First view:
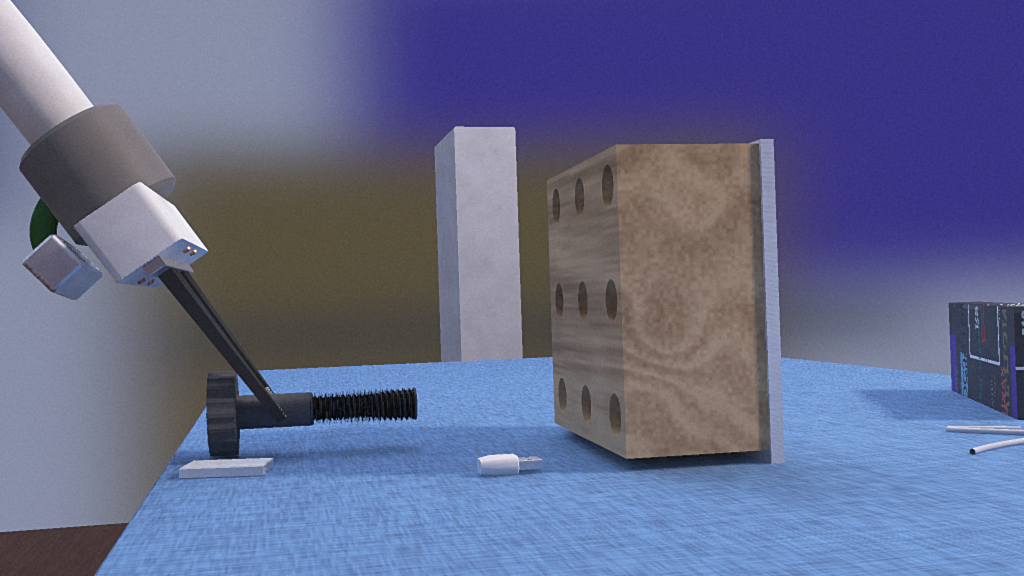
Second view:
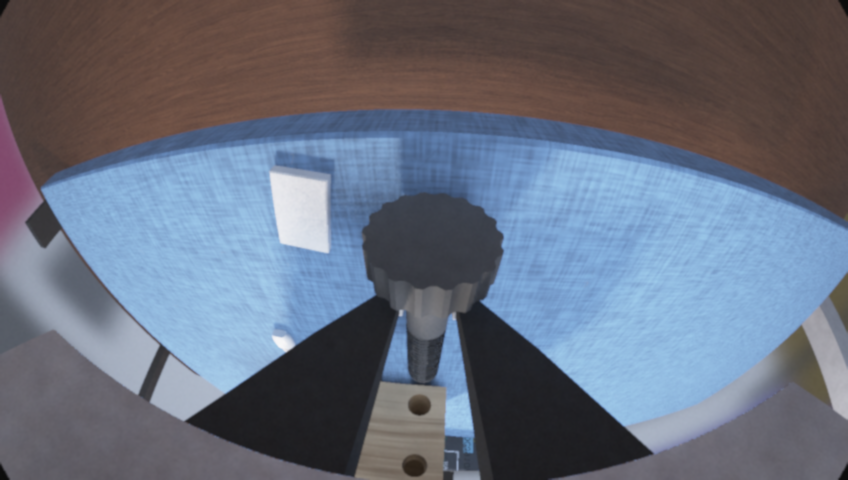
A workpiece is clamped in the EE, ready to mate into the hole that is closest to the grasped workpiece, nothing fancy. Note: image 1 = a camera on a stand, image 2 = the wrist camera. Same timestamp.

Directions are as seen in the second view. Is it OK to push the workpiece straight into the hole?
No. Move the workpiece 0.5 mm nearer to the camera. Then slide it straight in.
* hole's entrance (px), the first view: x=562, y=395
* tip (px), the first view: x=415, y=403
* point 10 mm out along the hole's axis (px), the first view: x=546, y=396
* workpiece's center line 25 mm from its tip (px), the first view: x=373, y=405
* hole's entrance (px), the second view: x=419, y=404
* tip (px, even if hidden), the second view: x=423, y=369
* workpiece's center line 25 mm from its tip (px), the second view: x=424, y=353
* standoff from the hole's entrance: 88.6 mm
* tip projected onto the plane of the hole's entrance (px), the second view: x=419, y=404
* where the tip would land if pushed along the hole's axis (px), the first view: x=562, y=396
